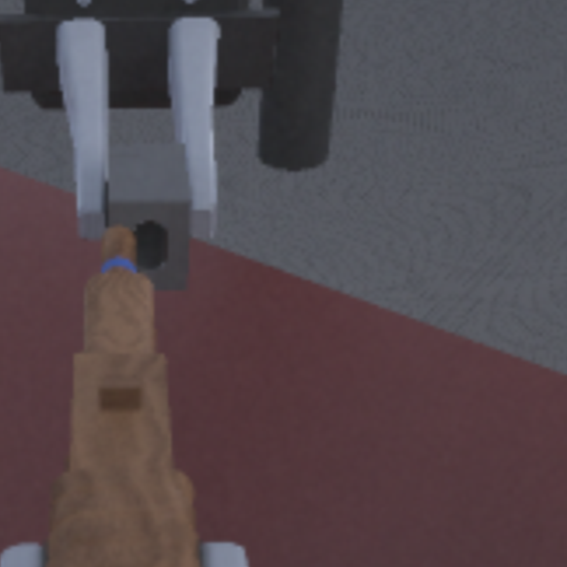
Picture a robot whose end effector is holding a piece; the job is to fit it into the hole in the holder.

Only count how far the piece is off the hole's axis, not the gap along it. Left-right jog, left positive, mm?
-7.4 mm

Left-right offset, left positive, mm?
7.4 mm
